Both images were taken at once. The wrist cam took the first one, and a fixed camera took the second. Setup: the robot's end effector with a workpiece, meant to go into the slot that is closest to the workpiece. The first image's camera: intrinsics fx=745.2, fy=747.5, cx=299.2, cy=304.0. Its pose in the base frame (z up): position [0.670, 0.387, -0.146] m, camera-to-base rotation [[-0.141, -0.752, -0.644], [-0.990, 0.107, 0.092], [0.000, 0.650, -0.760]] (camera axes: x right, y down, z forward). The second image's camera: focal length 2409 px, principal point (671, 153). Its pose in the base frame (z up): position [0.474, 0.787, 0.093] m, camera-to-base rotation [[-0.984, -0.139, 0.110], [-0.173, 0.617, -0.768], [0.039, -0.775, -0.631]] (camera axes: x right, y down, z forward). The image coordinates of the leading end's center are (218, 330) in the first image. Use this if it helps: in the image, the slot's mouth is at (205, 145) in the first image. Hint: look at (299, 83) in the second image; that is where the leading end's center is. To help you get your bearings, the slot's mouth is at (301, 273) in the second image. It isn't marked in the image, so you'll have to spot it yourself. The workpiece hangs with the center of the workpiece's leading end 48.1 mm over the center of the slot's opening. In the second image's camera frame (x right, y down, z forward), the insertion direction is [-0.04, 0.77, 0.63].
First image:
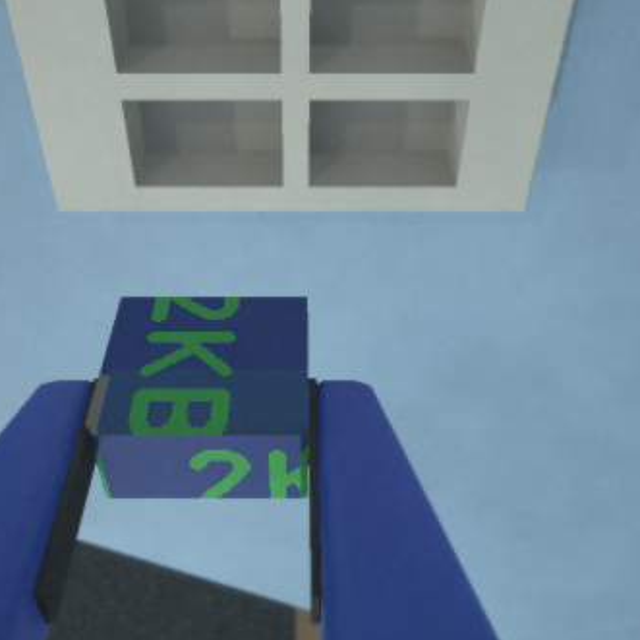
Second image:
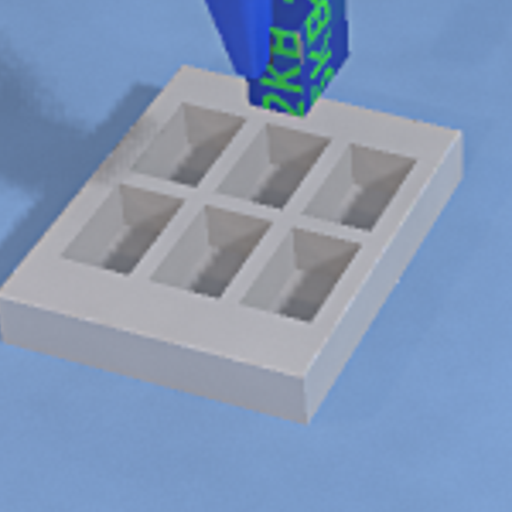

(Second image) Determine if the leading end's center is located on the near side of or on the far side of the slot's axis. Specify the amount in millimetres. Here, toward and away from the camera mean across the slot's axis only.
Far side, 5.6 mm
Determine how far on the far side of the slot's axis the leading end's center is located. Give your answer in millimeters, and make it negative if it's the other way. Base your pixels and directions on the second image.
5.6
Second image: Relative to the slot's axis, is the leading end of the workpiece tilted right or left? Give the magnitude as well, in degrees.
0°
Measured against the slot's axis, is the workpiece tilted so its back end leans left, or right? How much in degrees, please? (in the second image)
0°
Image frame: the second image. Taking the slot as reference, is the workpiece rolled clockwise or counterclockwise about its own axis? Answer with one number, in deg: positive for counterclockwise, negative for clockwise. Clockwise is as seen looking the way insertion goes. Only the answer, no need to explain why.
0
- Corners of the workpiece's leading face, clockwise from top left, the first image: (130, 297), (300, 297), (300, 360), (142, 360)
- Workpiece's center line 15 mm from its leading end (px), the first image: (207, 420)
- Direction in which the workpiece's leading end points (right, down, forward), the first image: [0.00, -0.65, 0.76]
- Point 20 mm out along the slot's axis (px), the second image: (295, 204)
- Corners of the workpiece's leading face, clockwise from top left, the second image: (297, 49), (344, 60), (302, 117), (254, 106)
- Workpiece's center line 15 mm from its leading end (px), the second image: (295, 24)
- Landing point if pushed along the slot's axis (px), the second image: (312, 255)
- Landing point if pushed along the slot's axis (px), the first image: (241, 144)
